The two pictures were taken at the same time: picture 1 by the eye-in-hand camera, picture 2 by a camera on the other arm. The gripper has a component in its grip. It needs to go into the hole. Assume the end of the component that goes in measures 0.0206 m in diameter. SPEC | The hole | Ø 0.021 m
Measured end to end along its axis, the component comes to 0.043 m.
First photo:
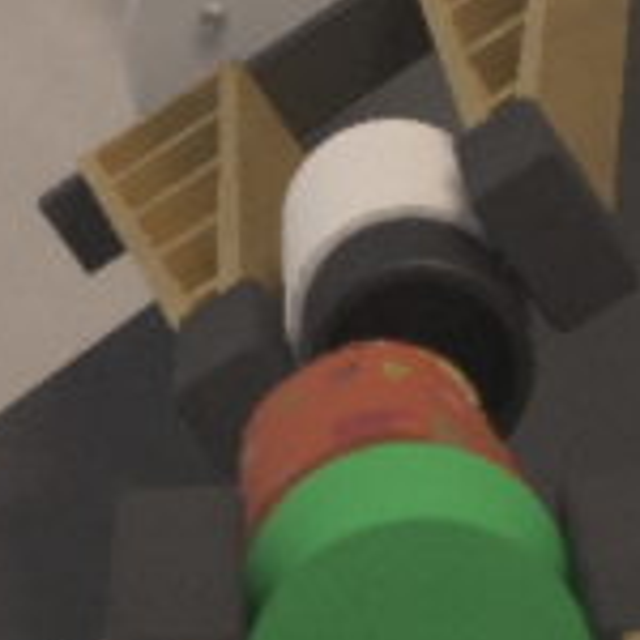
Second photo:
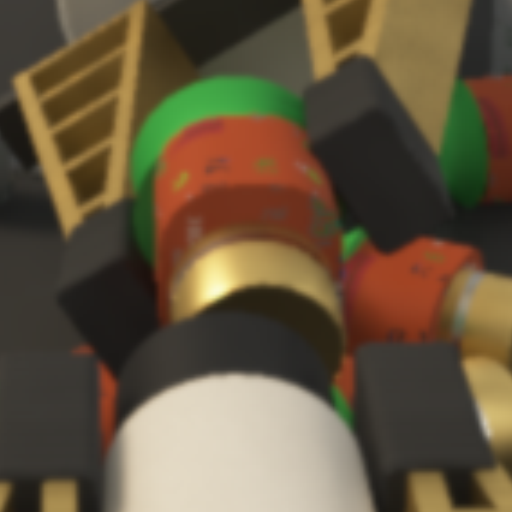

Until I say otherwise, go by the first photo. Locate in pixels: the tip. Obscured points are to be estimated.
[384, 434]
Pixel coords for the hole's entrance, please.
[419, 372]
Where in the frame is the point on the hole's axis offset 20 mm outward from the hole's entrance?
[437, 462]
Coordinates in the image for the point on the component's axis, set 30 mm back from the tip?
[406, 593]
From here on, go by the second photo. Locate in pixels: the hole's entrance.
[222, 401]
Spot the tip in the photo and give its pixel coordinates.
[261, 353]
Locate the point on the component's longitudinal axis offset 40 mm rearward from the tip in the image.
[233, 178]
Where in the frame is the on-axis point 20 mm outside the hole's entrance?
[210, 298]
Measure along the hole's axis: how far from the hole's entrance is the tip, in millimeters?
8.4 mm
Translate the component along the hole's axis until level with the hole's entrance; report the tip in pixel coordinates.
[268, 399]
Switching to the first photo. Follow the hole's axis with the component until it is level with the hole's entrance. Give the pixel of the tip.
[378, 397]
